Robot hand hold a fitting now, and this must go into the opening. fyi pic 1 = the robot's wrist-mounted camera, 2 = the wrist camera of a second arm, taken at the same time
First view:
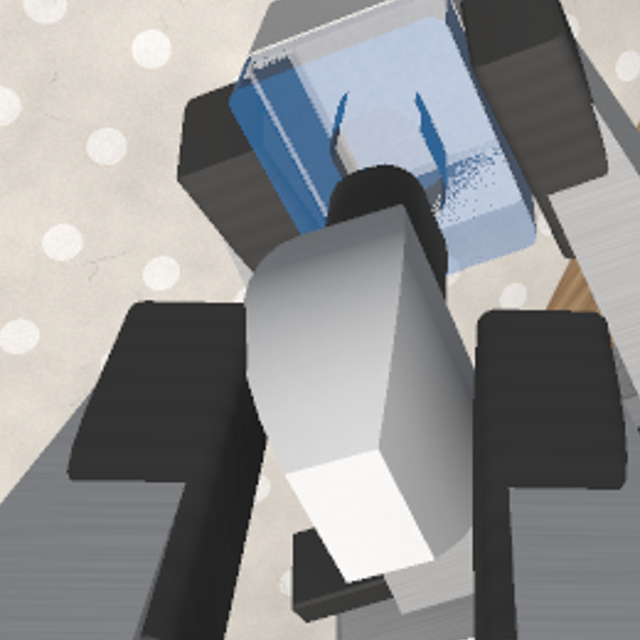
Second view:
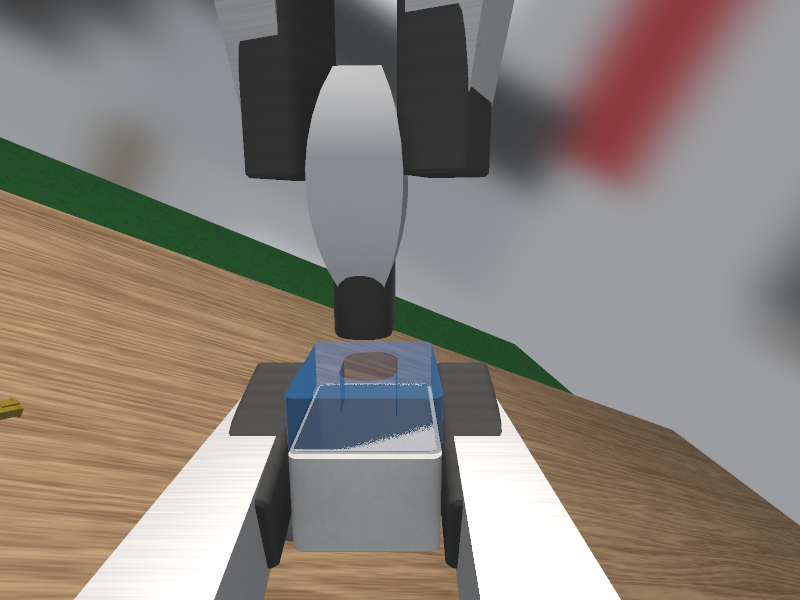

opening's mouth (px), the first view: (388, 172)
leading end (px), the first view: (389, 224)
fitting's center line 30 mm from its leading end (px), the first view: (368, 453)
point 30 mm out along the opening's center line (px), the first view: (366, 367)
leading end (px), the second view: (366, 328)
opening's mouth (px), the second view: (369, 365)
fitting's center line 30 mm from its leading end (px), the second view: (363, 122)
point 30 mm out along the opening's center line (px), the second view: (366, 172)
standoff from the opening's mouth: 6.7 mm
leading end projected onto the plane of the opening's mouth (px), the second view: (366, 369)
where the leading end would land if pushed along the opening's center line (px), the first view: (393, 188)

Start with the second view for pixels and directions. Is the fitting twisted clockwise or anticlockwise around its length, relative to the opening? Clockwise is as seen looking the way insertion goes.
clockwise

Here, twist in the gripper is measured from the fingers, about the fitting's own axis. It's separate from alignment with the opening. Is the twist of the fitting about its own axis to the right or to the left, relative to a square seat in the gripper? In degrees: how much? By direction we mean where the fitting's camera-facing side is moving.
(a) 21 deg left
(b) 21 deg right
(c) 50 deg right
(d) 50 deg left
b

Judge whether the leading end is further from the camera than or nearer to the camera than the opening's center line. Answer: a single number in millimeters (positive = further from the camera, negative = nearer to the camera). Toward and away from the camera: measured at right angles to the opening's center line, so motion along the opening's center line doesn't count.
-1.8

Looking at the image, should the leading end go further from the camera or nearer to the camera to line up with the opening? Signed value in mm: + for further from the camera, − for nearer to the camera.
1.8

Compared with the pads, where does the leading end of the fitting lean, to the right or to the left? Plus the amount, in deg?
0 deg

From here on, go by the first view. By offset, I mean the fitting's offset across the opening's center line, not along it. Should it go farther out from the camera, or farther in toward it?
Farther in toward the camera, 1.7 mm.

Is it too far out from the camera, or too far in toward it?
Too far out from the camera, 1.7 mm.

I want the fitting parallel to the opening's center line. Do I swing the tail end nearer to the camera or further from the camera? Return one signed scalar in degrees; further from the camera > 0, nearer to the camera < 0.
0
